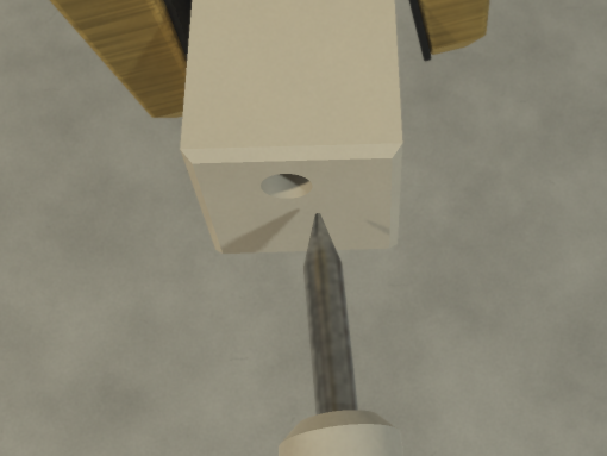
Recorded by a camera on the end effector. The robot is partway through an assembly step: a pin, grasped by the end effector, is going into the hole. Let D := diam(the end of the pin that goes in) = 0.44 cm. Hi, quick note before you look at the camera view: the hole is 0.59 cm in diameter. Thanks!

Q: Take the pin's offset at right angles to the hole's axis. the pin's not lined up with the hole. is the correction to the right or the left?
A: to the left
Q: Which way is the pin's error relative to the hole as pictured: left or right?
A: Right
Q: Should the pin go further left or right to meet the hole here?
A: left
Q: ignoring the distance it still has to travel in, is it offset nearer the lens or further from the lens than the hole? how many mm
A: further from the lens, 2.6 mm
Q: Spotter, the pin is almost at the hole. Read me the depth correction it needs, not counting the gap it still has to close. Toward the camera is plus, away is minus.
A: +2.6 mm
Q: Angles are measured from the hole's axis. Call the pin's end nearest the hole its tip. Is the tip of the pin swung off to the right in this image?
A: No.
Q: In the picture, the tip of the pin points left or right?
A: left
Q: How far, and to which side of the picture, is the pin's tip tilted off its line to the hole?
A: 4.8° to the left
